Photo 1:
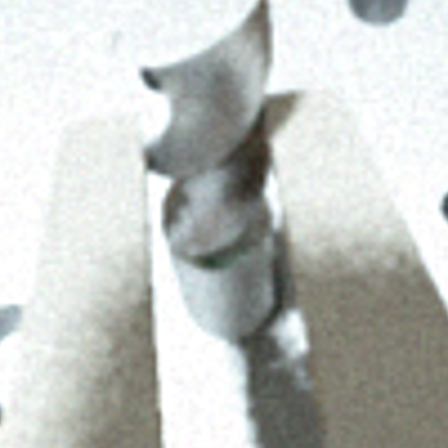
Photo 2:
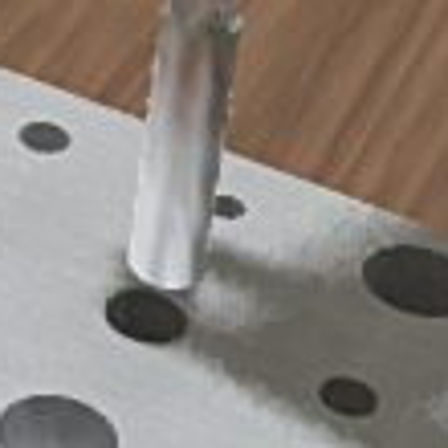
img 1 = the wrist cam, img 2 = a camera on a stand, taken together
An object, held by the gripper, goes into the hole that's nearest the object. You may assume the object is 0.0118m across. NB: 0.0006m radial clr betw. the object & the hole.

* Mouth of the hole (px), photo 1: (238, 287)
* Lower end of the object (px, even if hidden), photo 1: (226, 298)
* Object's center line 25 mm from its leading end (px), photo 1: (220, 257)
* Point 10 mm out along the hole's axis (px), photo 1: (237, 273)
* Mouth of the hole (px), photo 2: (146, 315)
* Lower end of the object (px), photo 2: (166, 269)
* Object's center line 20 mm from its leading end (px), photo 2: (181, 162)
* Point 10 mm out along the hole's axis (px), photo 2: (153, 262)
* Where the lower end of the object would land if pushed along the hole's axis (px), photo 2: (157, 331)
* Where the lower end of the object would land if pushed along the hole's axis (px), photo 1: (228, 313)
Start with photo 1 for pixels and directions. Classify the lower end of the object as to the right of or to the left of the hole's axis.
Left
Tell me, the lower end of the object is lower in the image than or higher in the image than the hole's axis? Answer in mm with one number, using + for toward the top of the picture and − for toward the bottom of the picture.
-3.6
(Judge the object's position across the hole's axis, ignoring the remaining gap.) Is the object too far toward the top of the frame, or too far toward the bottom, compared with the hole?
Too far toward the bottom
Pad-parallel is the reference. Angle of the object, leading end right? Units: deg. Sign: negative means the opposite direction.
0
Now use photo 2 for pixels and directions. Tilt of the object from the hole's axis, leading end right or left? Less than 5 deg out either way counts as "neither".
neither
